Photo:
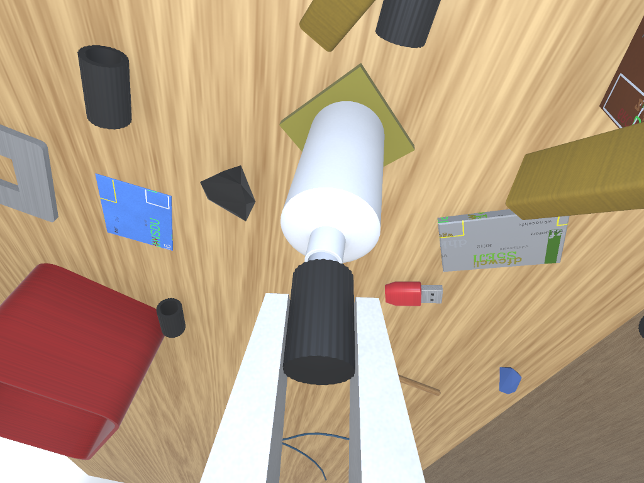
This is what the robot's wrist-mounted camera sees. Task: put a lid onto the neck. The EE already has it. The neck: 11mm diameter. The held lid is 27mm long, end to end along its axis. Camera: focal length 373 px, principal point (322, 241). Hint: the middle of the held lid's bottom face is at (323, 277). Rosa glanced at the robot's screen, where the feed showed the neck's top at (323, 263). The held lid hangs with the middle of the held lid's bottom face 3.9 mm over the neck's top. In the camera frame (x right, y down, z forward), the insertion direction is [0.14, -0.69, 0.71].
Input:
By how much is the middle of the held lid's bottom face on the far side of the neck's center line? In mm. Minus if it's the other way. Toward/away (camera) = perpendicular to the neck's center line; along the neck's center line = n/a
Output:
2
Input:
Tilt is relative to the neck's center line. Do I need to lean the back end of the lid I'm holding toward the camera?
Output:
Yes.
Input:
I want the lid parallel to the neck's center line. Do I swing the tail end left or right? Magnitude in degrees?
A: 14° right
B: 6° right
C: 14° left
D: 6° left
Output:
D
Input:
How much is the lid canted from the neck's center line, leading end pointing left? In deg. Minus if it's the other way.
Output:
6
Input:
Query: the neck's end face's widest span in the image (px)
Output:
38 px
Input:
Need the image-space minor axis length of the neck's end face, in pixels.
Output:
25 px
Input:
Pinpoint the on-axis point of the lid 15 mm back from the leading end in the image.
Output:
(320, 325)
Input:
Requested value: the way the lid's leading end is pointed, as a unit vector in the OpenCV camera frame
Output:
[0.04, -0.75, 0.66]
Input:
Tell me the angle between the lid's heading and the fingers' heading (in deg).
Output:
8°
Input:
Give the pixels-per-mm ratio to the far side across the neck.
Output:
2.3
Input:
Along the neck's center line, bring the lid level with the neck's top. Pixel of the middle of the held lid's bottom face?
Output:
(324, 267)
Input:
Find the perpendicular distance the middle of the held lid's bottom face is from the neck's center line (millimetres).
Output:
2 mm
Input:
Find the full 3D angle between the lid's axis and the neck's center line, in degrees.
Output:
7°
